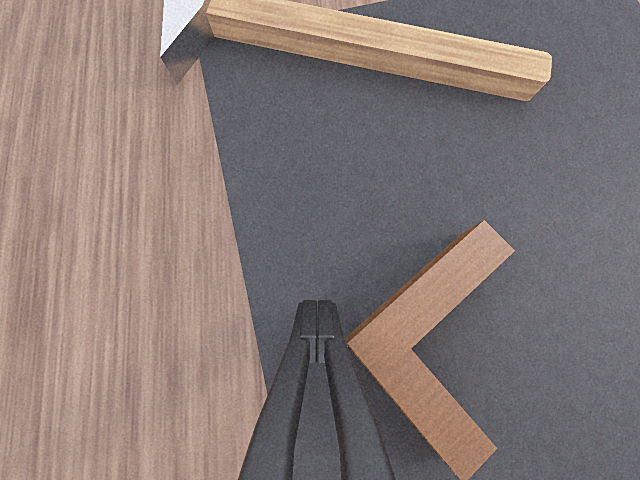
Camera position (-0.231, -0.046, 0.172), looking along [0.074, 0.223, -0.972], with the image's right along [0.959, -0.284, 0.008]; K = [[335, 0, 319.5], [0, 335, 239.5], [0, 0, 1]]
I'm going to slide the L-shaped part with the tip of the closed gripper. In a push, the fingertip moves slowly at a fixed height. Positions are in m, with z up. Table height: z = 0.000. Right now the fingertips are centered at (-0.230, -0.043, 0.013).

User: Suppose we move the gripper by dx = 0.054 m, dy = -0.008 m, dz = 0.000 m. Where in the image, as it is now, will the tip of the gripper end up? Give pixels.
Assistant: (431, 296)

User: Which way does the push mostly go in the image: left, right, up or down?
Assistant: right

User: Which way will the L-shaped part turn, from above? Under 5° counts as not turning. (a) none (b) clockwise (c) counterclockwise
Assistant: b

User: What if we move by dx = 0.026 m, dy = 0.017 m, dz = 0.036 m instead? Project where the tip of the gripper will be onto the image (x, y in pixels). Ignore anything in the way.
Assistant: (370, 244)

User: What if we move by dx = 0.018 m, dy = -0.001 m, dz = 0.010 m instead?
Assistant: (357, 301)

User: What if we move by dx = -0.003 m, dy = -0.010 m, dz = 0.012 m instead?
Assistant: (316, 335)

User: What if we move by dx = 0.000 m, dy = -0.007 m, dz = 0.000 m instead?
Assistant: (321, 327)
